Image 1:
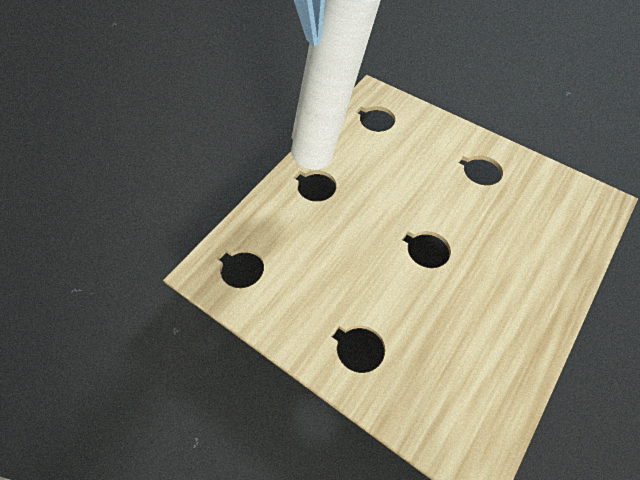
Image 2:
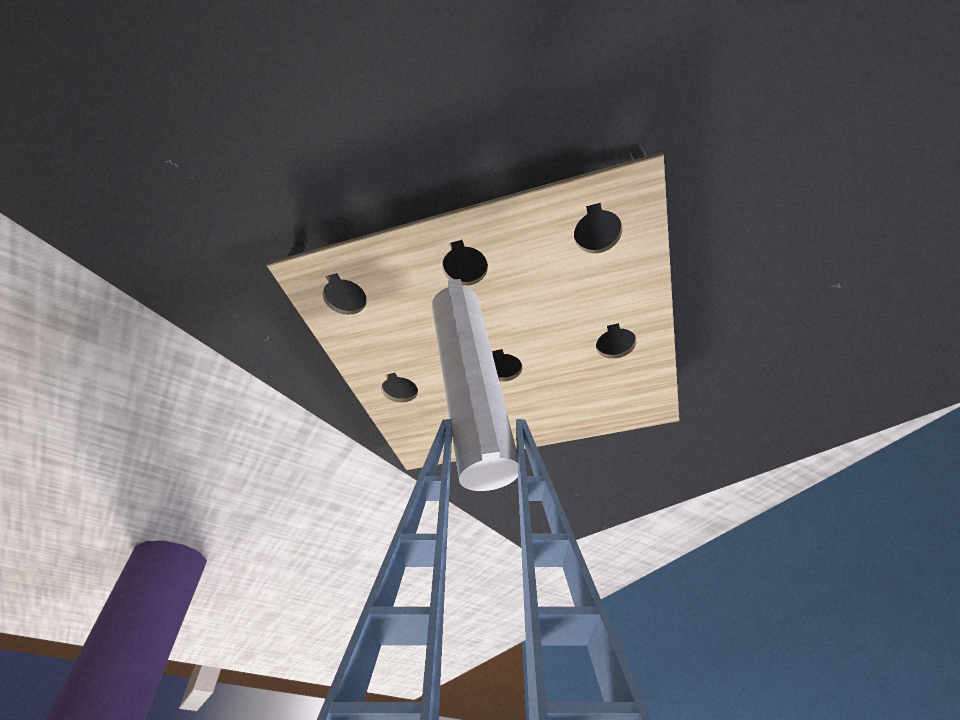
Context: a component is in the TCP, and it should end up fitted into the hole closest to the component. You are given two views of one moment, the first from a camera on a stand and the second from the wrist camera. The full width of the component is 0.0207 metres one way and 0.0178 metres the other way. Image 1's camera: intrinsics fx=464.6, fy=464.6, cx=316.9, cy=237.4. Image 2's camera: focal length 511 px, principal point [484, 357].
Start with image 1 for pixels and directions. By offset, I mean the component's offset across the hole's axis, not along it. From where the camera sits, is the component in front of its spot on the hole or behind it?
in front

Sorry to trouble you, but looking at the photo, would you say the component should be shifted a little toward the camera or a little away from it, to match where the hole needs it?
away

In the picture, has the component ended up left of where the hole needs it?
Yes

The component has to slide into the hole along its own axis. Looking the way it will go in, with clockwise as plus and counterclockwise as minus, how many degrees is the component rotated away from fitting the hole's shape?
+17°

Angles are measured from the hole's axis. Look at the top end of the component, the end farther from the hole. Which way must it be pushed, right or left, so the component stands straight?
Left

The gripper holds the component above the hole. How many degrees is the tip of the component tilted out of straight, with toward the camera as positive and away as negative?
+2°

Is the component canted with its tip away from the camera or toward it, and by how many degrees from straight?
Tip toward the camera, 2°

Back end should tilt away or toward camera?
toward
